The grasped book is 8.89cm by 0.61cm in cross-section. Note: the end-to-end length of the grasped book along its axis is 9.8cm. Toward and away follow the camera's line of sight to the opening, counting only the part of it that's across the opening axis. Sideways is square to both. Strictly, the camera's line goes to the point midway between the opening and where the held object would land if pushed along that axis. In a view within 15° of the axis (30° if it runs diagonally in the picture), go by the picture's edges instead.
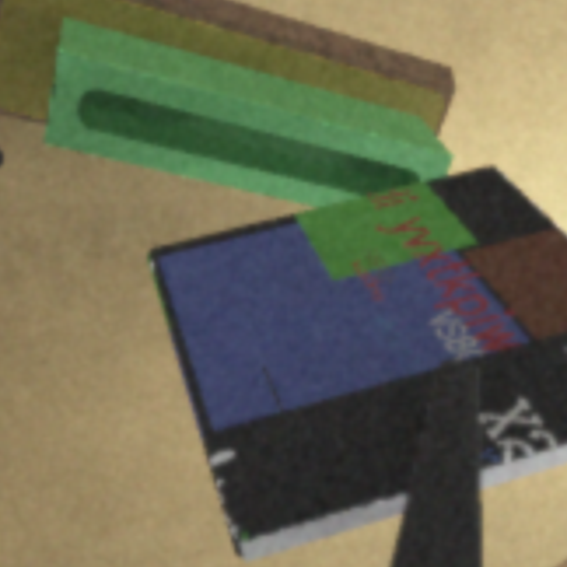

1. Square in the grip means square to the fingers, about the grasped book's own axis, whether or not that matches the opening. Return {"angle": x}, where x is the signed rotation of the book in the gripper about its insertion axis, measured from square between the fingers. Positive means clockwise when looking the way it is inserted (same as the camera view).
{"angle": -7}
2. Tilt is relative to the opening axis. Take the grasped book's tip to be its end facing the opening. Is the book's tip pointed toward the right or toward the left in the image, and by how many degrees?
Toward the left, 4°
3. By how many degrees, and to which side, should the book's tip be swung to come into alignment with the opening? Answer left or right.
4 degrees, right
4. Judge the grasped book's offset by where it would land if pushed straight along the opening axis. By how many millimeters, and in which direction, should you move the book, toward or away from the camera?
9.7 mm toward the camera
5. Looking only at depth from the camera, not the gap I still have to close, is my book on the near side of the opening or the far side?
It's on the far side.
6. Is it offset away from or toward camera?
Away
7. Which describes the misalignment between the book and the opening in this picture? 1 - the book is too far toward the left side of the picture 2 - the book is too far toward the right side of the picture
2
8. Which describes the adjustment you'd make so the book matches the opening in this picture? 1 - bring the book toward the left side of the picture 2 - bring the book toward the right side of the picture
1
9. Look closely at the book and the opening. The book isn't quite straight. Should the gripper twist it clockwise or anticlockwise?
clockwise
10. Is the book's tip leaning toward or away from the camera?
It's leaning toward the camera.
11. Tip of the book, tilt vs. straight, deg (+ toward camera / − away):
4°
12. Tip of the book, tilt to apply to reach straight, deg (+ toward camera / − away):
-4°
